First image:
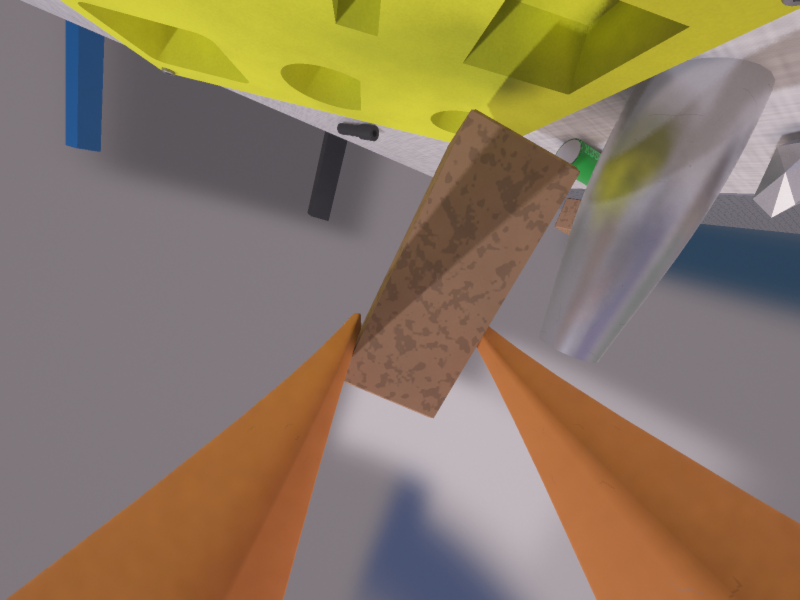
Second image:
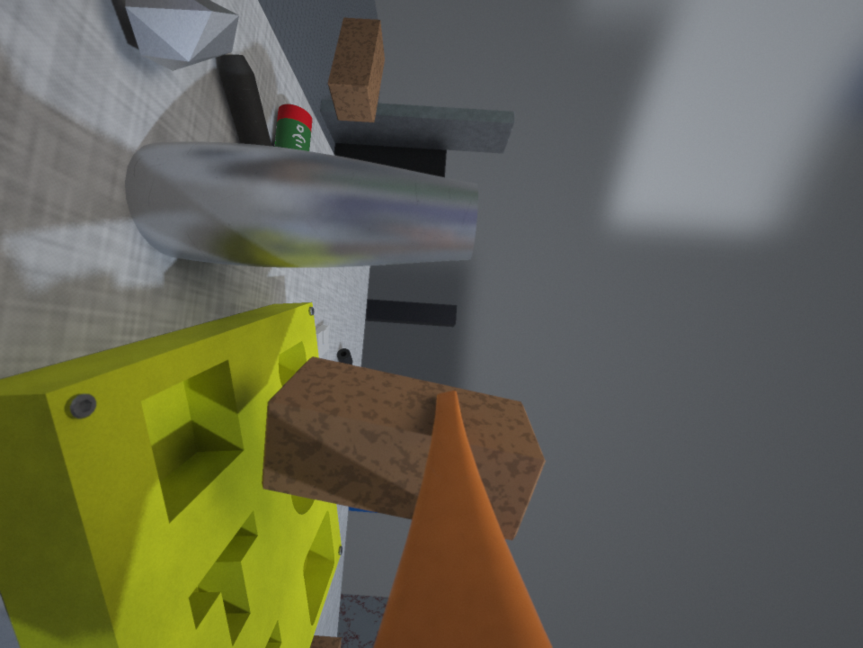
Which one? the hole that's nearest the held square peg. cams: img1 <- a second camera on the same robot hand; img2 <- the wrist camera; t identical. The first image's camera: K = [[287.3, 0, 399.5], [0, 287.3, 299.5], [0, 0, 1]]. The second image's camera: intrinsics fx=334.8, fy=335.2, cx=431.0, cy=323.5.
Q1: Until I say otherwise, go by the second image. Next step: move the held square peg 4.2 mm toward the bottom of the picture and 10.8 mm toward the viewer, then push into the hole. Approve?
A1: Not yet. Swing the held square peg's back end 14° toward the top of the picture and 7° toward the viewer, pivoting on its tip. Twist it 7° clockwise, as seen from its back end. Then make that move, and guide it straight in.
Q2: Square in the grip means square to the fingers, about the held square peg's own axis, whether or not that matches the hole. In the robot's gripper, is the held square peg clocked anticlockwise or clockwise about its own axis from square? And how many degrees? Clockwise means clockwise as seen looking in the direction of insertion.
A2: clockwise, 1°
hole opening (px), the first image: [554, 48]
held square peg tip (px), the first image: [505, 153]
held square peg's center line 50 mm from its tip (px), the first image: [438, 281]
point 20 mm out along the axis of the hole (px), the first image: [532, 126]
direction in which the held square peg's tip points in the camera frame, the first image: [0.44, -0.87, -0.22]
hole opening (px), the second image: [202, 430]
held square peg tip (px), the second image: [287, 416]
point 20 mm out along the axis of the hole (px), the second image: [256, 428]
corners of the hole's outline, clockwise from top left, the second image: [140, 401], [228, 359], [244, 450], [169, 523]
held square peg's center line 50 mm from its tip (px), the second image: [410, 442]
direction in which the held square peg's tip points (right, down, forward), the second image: [-0.98, -0.22, -0.02]
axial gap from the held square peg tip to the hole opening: 25.7 mm
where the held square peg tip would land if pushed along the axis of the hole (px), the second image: [223, 418]
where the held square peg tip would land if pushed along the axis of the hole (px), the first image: [528, 66]
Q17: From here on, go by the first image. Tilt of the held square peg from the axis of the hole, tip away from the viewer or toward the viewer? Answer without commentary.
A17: away
